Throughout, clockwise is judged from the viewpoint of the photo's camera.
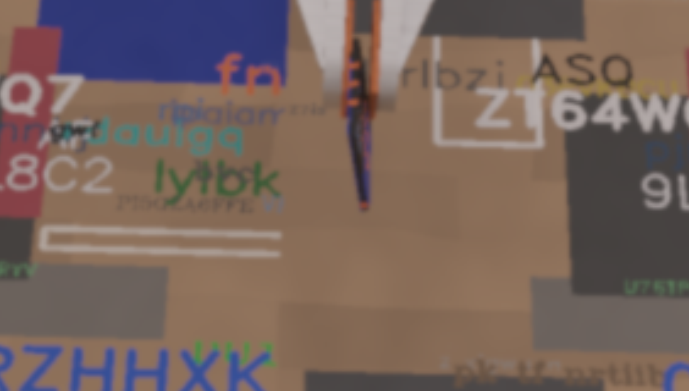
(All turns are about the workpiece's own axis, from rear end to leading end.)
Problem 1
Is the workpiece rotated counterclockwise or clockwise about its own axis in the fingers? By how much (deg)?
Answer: counterclockwise, 10°
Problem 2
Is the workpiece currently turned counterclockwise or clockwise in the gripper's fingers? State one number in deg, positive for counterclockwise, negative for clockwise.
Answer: 10
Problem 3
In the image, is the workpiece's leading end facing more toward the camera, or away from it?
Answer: toward
